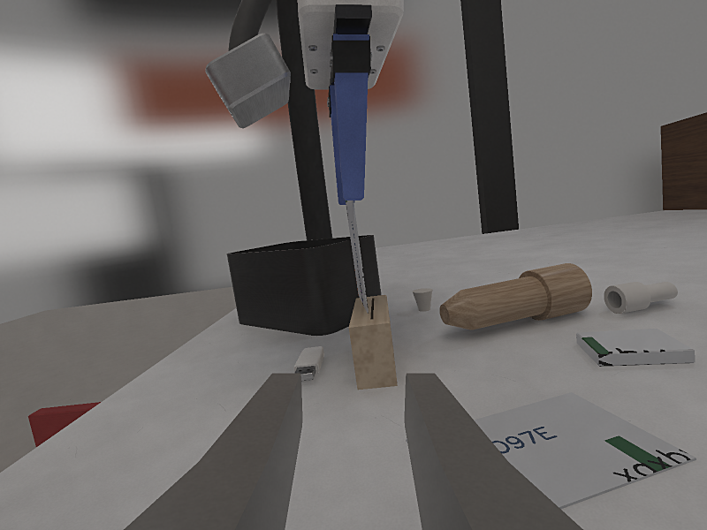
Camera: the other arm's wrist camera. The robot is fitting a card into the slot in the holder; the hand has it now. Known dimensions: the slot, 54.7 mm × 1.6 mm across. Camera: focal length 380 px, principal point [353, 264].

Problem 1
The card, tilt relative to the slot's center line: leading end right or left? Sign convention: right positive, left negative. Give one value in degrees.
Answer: 0.0
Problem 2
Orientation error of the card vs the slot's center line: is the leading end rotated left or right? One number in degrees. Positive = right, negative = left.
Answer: 0.0
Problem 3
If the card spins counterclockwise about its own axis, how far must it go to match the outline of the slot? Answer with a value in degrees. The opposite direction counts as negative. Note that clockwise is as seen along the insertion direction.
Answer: -8.7
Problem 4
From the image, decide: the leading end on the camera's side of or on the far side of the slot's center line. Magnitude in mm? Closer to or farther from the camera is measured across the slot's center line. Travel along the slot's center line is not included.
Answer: Hard to tell from this view: somewhere between 2.0 mm to the far side and 14.0 mm to the far side. I'd look again from closer, or from another side.
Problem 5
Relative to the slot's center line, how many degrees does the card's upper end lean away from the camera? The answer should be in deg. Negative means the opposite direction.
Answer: -0.5
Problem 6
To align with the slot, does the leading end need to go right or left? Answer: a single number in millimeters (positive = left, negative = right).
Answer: -5.8
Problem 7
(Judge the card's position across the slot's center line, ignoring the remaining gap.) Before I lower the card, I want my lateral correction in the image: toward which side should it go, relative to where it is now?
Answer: The right.
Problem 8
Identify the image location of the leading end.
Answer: [363, 303]
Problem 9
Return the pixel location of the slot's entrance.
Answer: [372, 307]
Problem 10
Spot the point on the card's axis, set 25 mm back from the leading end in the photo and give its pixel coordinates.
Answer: [358, 266]
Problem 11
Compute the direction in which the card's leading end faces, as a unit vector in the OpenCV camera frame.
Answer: [0.14, 0.98, 0.14]
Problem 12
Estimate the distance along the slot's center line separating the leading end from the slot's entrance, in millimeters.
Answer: 1.8
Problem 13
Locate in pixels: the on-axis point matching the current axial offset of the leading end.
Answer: [372, 304]
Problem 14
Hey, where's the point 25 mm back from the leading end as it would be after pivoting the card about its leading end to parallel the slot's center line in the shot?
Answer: [358, 266]
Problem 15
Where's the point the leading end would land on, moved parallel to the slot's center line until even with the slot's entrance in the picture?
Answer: [363, 306]
